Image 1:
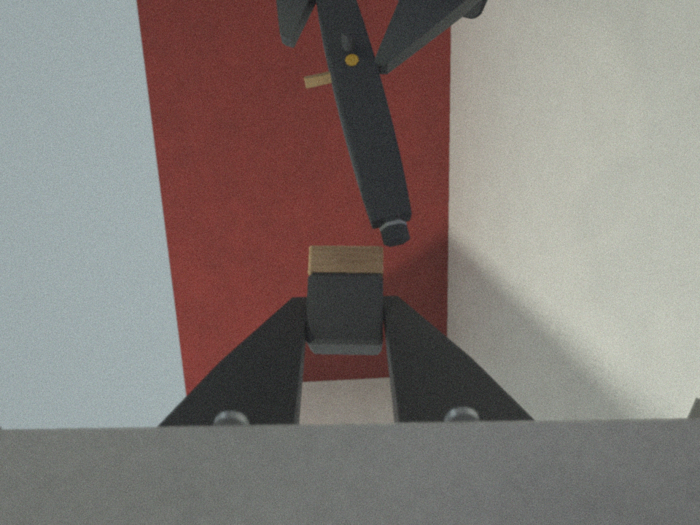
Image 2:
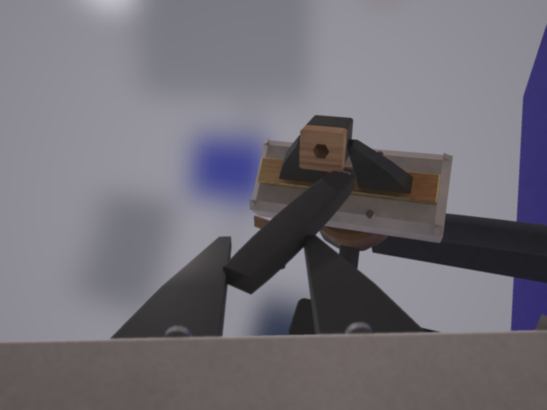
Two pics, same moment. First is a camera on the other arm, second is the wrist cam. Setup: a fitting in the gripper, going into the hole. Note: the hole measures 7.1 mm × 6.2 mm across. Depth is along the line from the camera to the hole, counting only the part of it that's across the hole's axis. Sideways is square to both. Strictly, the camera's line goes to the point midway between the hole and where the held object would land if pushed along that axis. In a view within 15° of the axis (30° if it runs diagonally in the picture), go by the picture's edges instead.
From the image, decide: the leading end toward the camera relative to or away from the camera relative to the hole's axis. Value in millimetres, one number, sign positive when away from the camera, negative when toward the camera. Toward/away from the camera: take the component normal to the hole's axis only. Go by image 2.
2.7
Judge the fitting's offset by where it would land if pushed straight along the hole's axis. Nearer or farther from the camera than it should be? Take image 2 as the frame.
farther
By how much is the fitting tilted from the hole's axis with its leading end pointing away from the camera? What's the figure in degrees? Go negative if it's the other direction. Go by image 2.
-8.0
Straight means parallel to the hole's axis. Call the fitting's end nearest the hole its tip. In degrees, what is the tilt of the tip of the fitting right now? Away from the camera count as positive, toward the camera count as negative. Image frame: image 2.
-8.0°
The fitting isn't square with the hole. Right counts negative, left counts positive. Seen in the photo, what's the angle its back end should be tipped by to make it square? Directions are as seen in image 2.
-11.3°
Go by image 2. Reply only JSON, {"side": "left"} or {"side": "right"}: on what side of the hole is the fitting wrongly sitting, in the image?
{"side": "right"}
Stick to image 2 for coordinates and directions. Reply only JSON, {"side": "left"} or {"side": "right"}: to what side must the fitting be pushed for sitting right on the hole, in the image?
{"side": "left"}
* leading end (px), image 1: (397, 242)
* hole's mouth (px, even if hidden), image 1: (347, 257)
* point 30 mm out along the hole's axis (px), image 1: (349, 155)
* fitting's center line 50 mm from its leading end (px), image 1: (352, 70)
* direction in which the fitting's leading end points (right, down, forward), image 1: [0.22, 0.94, -0.27]
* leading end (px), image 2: (349, 174)
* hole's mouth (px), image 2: (320, 151)
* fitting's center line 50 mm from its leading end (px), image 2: (287, 233)
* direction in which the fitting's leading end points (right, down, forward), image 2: [0.53, -0.43, 0.73]
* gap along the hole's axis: 1.1 mm
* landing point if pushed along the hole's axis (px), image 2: (349, 173)
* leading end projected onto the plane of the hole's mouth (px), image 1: (397, 246)
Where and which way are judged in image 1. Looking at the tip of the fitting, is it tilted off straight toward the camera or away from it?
Away
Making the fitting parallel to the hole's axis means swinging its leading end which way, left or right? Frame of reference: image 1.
left
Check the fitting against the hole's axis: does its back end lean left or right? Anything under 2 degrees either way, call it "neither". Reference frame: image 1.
left
